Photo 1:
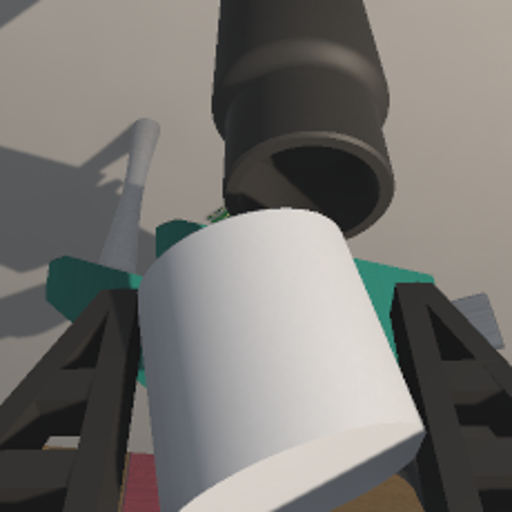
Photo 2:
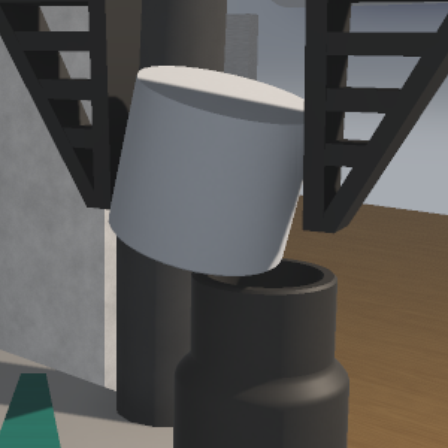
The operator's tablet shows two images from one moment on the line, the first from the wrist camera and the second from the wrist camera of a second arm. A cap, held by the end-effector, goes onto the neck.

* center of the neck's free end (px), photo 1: (309,196)
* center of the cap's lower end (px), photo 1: (244,273)
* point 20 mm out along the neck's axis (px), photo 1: (323,341)
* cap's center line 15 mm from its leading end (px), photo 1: (275,391)
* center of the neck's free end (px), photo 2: (264,272)
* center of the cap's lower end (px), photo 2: (195,235)
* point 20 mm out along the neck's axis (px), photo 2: (267,154)
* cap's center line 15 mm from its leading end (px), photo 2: (215,150)
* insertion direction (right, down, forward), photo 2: [-0.01, 0.99, 0.14]
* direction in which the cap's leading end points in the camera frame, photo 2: [-0.21, 0.92, 0.32]
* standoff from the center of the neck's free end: 6.7 mm
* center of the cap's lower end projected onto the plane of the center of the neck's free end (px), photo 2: (194,275)
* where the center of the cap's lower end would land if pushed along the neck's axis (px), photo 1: (244,231)
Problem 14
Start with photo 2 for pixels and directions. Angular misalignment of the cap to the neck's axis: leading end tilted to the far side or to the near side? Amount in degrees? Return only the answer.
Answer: 10° to the far side
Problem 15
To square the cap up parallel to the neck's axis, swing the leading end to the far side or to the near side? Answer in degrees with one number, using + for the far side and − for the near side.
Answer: -10
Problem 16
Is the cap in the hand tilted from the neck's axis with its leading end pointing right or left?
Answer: left
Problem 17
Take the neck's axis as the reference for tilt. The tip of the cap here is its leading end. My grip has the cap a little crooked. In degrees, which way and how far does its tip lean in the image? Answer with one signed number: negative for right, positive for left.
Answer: 12°
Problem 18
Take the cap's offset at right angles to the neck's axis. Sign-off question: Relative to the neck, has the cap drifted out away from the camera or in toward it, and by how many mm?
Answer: In toward the camera, 3.2 mm
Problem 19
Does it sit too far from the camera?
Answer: No.
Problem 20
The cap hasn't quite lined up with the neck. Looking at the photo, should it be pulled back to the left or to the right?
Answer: It should be pulled back to the right.
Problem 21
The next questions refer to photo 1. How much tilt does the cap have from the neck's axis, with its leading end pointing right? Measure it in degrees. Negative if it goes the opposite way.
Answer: -15
